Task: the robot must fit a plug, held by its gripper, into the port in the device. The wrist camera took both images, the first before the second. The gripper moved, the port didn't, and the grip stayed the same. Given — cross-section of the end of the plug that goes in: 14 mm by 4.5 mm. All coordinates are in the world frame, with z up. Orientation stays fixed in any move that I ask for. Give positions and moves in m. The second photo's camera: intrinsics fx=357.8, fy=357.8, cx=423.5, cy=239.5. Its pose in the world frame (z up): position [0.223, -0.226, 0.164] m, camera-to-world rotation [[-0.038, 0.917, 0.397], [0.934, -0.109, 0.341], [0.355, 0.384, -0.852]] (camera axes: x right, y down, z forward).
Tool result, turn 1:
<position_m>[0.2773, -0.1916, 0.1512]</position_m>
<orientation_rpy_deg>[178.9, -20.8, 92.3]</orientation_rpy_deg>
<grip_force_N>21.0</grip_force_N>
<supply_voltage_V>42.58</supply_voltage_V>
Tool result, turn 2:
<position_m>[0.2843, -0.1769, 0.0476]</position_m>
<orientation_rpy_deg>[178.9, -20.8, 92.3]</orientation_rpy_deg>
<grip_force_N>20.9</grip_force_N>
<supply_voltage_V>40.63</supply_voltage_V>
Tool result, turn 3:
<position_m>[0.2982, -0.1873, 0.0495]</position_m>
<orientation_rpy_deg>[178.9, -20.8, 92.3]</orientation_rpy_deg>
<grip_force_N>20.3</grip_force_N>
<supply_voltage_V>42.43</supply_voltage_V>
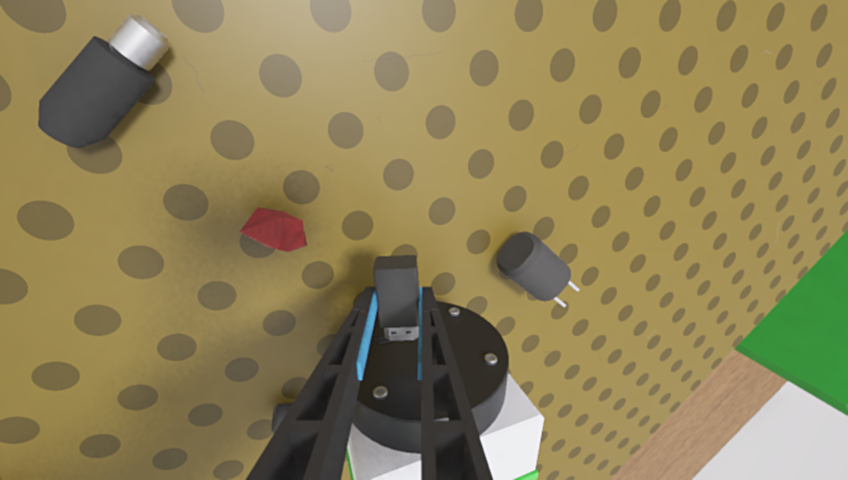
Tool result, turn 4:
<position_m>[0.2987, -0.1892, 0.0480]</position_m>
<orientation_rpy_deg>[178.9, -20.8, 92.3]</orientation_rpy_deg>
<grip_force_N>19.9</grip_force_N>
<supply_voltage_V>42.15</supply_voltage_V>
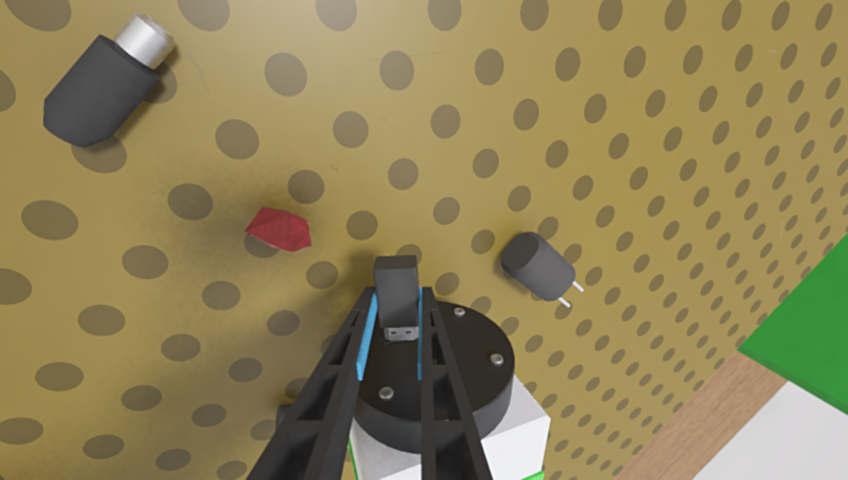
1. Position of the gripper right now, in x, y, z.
[0.2987, -0.1892, 0.0480]

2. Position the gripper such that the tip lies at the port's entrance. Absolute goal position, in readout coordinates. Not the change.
[0.3101, -0.1879, 0.0353]
